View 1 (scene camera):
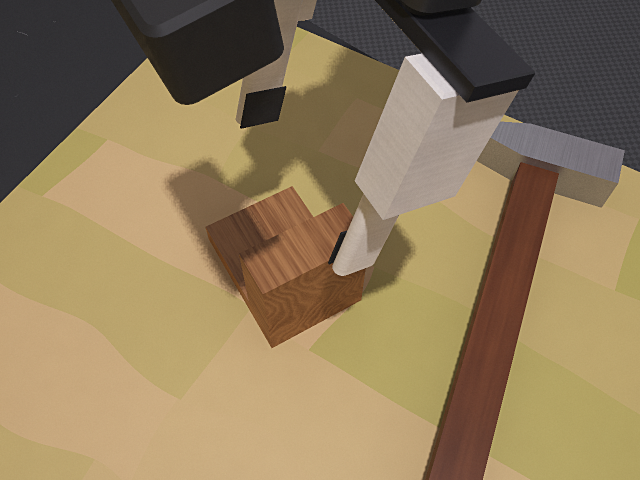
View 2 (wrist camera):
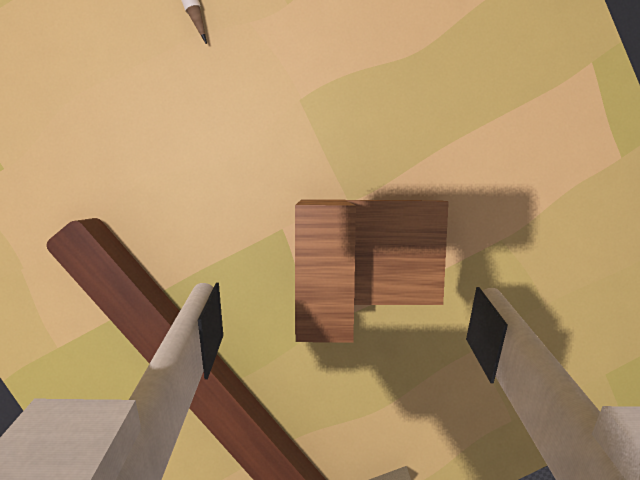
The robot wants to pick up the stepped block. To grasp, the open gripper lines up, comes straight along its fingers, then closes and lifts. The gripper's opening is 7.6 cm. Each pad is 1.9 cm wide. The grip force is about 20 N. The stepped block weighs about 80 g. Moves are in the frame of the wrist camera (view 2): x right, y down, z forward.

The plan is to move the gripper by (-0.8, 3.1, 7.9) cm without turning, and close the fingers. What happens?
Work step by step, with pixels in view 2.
Open fingertips: (245, 343) and (396, 345)
Their height above the table: 3.3 cm
Way in: clear.
Between the pads: nothing. They close 0.6 cm to the side of it.
Answer: The fingers miss it, and close on air.

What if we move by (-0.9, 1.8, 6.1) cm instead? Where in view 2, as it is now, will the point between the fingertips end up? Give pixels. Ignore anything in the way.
(317, 326)

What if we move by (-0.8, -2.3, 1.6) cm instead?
(321, 237)

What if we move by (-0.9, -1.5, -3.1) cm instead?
(316, 268)

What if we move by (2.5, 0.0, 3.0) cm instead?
(407, 297)

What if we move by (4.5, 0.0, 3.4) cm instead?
(456, 295)

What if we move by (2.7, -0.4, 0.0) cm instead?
(434, 297)

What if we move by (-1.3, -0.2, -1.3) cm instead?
(300, 311)

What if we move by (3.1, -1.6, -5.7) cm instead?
(561, 275)
